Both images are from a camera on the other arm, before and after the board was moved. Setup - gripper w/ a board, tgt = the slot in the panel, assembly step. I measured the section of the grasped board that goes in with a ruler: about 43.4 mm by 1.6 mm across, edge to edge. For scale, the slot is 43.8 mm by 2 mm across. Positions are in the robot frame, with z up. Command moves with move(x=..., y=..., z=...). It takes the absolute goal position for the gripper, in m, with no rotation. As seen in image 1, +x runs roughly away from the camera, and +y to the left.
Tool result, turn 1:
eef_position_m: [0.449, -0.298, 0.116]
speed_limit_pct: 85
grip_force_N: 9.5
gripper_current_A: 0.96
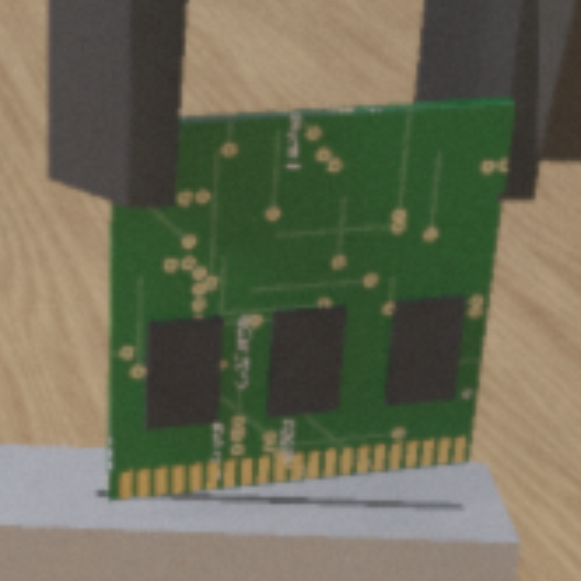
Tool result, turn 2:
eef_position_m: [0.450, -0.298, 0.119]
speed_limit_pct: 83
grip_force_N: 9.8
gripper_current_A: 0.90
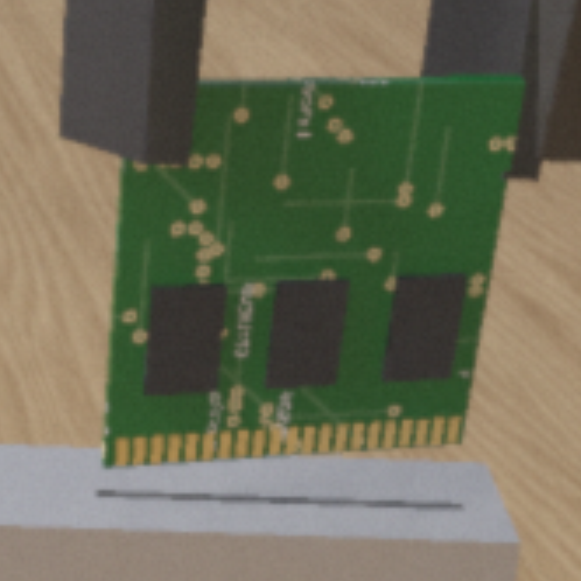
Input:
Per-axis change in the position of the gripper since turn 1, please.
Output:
[0.001, 0.000, 0.003]
